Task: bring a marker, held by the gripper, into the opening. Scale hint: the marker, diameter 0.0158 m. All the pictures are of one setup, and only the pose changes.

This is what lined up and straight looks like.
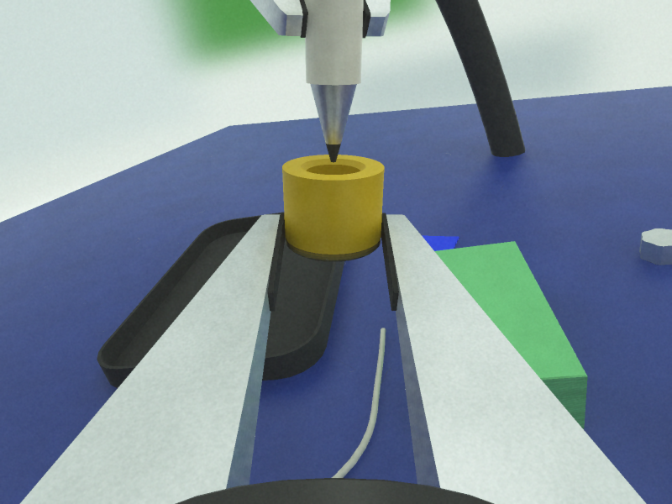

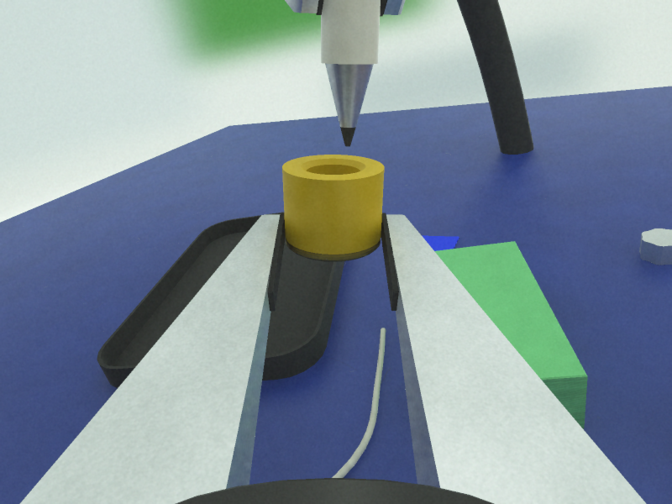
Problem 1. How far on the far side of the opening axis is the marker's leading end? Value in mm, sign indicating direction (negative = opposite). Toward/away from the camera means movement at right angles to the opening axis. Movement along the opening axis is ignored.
-2.0
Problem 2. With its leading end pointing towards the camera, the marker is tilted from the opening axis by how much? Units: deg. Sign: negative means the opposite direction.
0.6
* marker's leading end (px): [347, 146]
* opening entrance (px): [333, 166]
